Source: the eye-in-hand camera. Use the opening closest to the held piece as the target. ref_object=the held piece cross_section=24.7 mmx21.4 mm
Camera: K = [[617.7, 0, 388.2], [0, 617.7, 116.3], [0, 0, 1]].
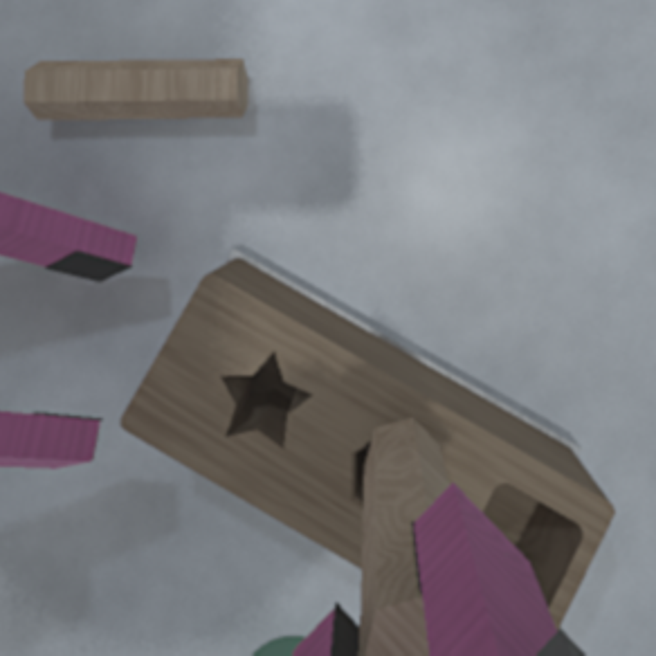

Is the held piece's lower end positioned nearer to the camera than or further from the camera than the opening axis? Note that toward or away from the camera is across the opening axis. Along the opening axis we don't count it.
nearer
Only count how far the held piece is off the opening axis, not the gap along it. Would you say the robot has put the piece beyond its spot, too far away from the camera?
No
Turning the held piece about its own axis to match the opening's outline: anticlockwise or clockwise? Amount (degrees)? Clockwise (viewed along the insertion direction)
anticlockwise, 16.2°
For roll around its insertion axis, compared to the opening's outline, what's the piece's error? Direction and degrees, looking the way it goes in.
Clockwise 16.2°
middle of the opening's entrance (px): (390, 475)
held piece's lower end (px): (402, 456)
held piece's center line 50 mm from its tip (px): (412, 550)
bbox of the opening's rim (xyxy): [354, 434, 427, 516]
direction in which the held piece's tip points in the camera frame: [-0.02, 0.10, 0.99]
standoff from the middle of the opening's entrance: 1.8 mm
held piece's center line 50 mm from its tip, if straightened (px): (412, 550)
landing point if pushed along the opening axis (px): (402, 454)
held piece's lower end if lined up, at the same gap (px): (391, 478)
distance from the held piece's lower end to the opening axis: 7.4 mm
